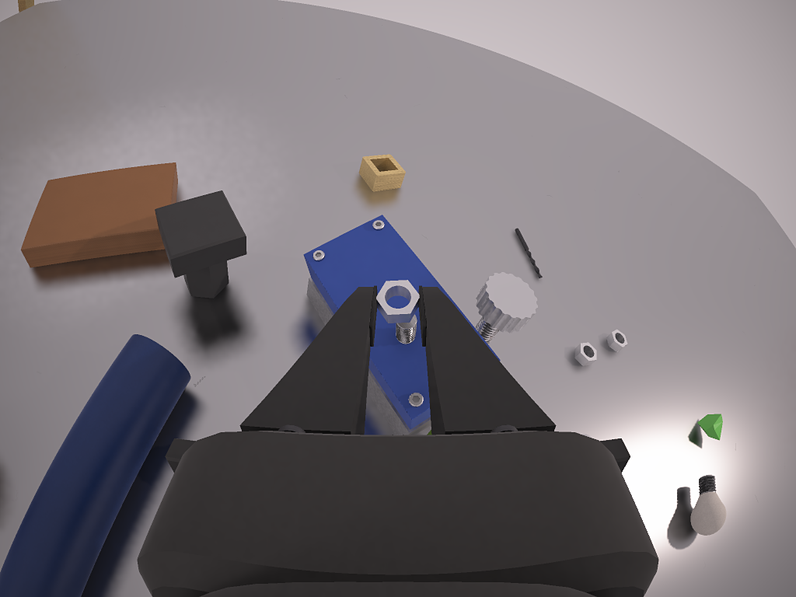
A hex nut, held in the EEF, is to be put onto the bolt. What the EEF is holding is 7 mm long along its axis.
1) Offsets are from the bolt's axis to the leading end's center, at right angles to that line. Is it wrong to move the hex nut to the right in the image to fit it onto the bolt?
No
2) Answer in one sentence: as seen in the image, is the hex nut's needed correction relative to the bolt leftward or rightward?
Its needed correction is rightward.
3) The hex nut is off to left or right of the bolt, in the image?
Left
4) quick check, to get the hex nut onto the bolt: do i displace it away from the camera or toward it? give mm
away from the camera, 1 mm
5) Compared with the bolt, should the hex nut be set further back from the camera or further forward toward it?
Further back
